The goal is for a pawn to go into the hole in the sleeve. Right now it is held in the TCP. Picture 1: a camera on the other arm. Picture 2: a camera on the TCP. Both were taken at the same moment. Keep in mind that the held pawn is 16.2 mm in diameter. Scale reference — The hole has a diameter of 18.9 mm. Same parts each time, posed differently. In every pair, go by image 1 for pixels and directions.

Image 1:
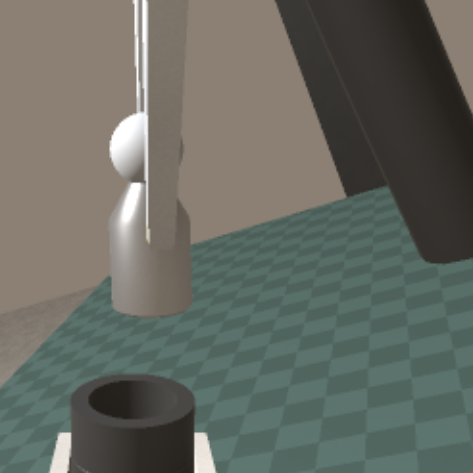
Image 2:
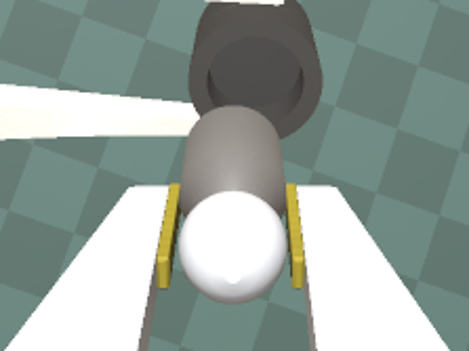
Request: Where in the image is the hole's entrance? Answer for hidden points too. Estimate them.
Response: (132, 398)
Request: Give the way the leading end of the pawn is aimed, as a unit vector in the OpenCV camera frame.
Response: [0.04, 0.99, 0.13]
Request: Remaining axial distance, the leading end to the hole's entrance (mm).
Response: 21.6 mm

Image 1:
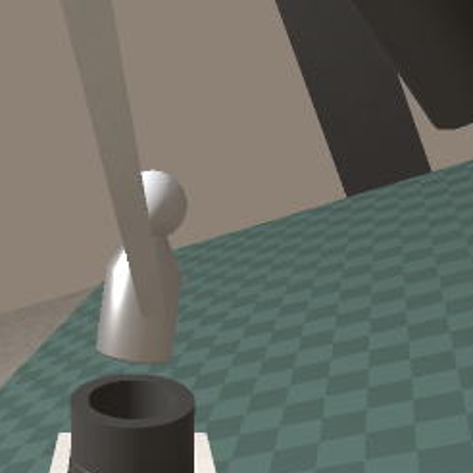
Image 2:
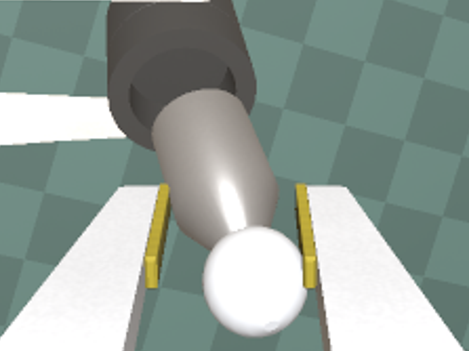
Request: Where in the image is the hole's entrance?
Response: (132, 398)
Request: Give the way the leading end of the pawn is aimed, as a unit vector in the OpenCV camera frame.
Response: [-0.13, 0.99, 0.01]
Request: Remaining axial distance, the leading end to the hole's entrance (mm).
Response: 9.1 mm

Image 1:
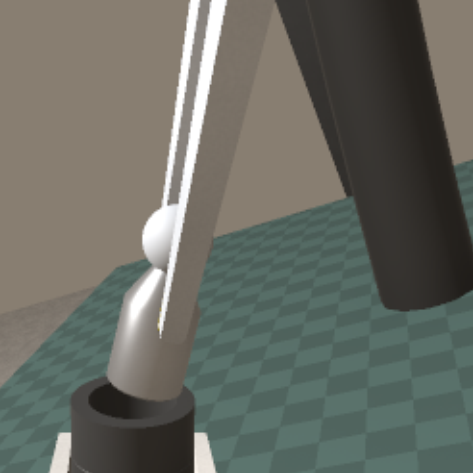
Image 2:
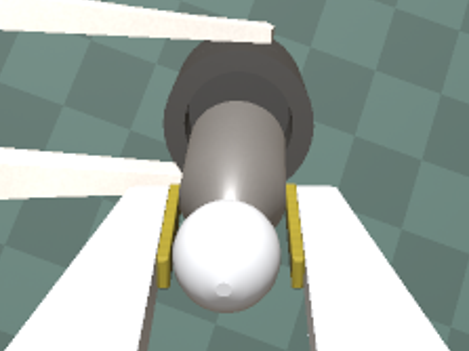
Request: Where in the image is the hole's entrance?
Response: (132, 398)
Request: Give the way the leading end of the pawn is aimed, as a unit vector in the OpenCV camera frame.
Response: [-0.22, 0.96, 0.17]
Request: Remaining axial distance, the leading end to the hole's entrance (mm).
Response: 3.4 mm

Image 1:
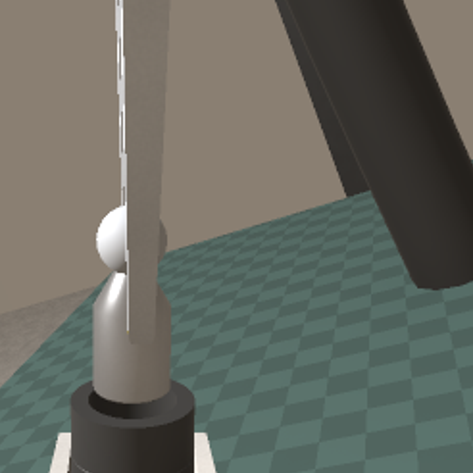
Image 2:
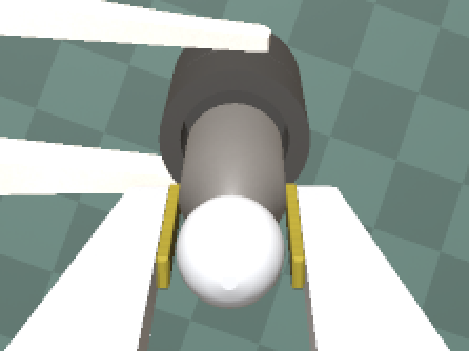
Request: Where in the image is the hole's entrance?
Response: (132, 398)
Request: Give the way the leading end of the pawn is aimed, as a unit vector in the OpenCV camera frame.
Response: [0.00, 0.99, 0.15]
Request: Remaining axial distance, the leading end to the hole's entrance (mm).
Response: 2.4 mm

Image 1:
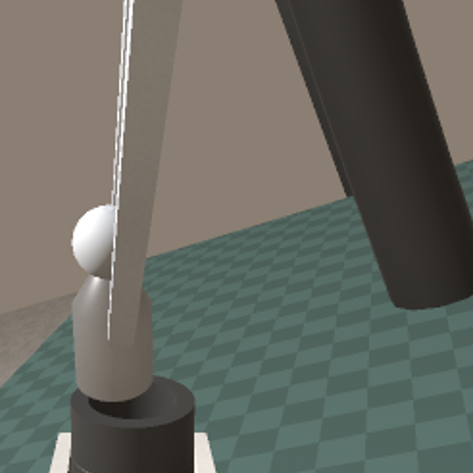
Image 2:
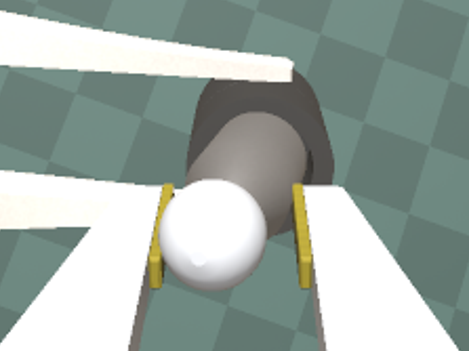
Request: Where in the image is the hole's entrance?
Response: (132, 398)
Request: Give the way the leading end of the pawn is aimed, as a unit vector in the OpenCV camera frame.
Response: [0.02, 0.93, 0.35]
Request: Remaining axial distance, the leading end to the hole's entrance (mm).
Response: 4.4 mm
